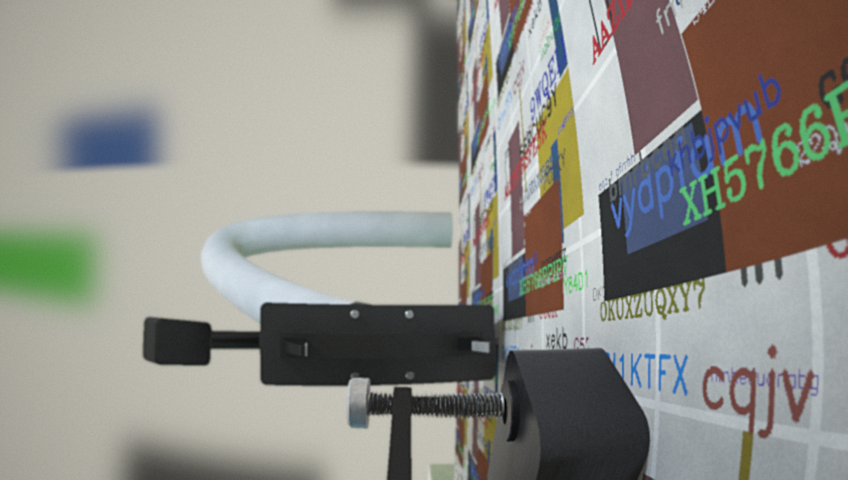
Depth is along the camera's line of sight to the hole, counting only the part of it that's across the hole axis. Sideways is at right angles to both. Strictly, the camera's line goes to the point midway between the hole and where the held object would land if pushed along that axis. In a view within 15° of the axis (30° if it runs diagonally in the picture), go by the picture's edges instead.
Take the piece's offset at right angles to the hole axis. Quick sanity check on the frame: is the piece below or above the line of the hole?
Above

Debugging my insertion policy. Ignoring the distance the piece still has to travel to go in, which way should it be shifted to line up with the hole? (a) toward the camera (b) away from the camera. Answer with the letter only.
b

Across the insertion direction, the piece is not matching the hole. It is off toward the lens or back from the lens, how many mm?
Toward the lens, 5 mm.

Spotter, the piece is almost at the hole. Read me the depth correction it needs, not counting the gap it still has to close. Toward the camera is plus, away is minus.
-5 mm
